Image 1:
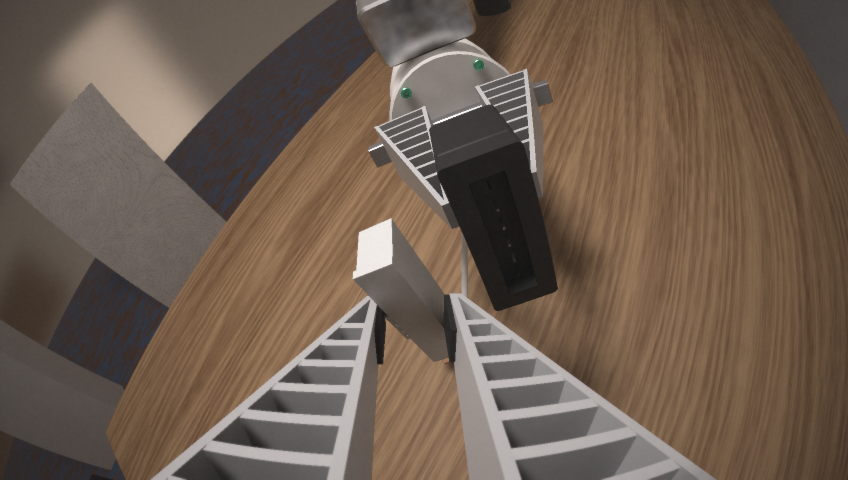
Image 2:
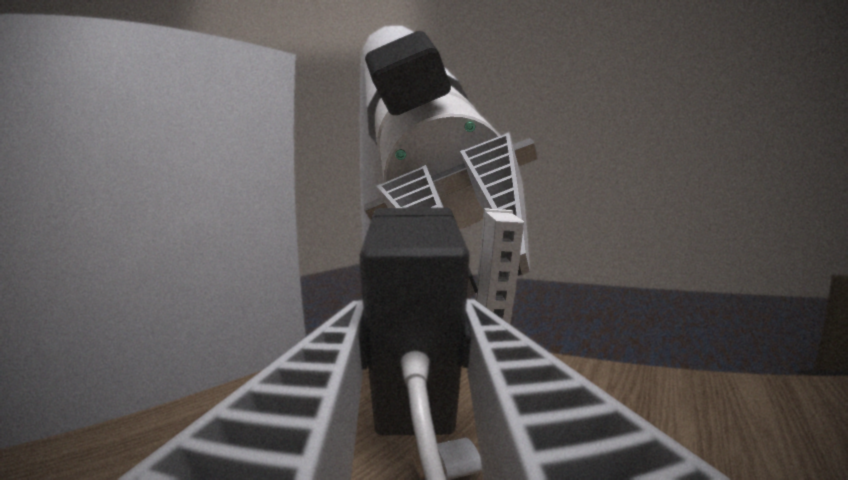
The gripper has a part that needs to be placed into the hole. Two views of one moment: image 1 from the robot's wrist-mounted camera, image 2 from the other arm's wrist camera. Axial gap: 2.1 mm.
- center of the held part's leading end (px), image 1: (412, 274)
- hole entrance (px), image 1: (508, 240)
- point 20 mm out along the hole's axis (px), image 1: (528, 297)
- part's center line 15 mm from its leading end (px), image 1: (416, 322)
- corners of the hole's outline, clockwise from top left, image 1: (468, 183), (505, 170), (537, 284), (509, 294)
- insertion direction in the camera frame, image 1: [-0.02, -0.61, 0.79]
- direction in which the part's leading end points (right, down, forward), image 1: [-0.06, -0.68, 0.73]
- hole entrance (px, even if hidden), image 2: (413, 295)
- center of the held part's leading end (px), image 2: (502, 286)
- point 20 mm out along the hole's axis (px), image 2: (412, 266)
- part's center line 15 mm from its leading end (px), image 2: (491, 269)
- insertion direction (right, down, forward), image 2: [0.01, 0.35, -0.94]
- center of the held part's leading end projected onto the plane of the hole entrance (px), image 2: (504, 289)
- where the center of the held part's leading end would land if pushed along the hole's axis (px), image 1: (412, 269)

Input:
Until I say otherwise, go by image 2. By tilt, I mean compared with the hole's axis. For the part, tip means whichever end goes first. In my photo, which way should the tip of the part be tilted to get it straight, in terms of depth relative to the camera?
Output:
Away from the camera

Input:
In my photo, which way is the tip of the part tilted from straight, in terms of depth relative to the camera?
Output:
Toward the camera

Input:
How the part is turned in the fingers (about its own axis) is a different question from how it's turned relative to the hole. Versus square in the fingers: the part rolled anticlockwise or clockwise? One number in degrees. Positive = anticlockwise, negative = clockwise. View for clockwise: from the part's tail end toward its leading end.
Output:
25

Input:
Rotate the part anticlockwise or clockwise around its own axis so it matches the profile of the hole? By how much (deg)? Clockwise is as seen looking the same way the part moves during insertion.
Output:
clockwise, 3 degrees
